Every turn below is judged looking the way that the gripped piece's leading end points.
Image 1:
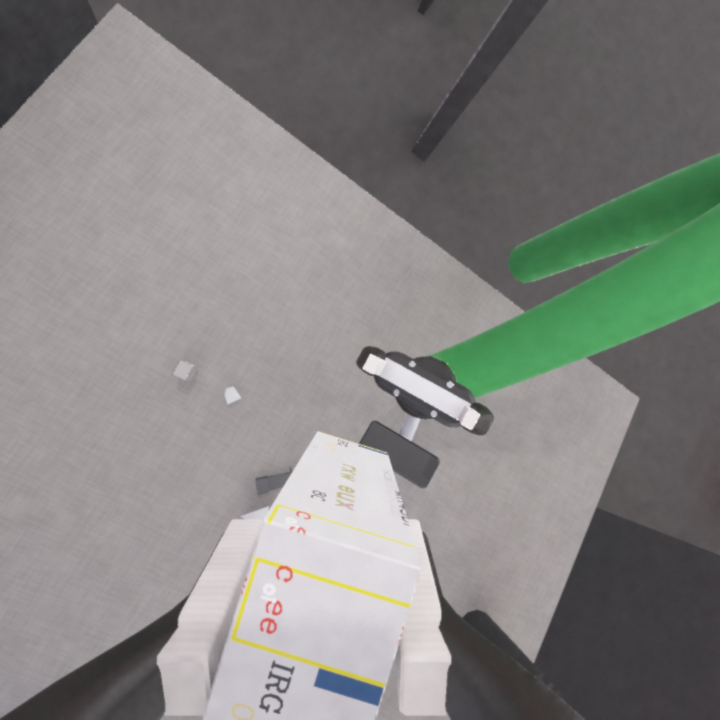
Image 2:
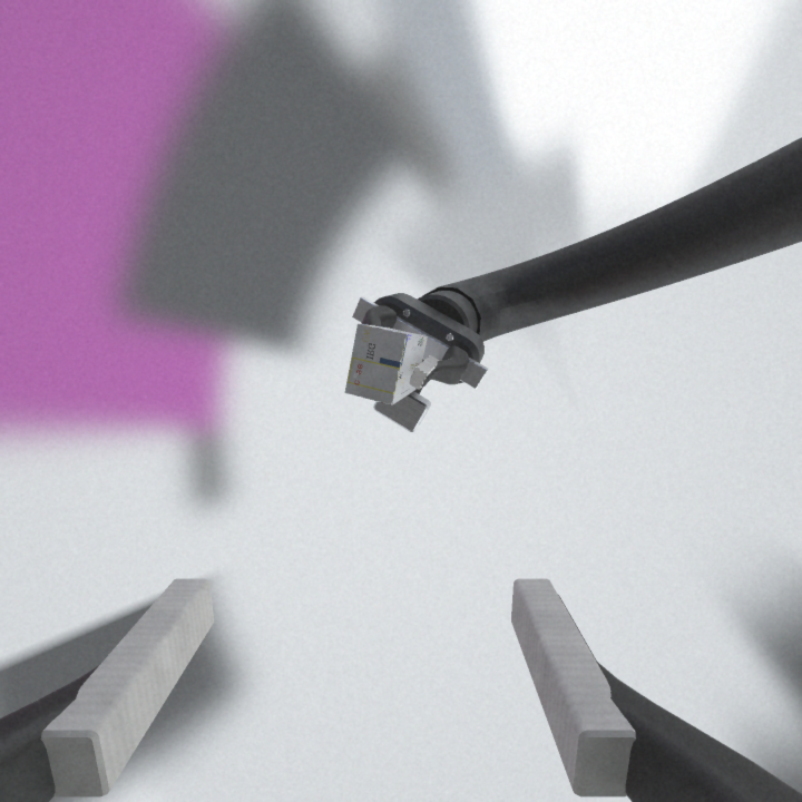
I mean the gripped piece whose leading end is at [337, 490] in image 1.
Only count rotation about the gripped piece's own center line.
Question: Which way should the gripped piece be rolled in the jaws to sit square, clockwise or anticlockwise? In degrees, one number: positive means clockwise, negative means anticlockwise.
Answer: -17

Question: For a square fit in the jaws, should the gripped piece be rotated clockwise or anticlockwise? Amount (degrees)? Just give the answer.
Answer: anticlockwise, 17°
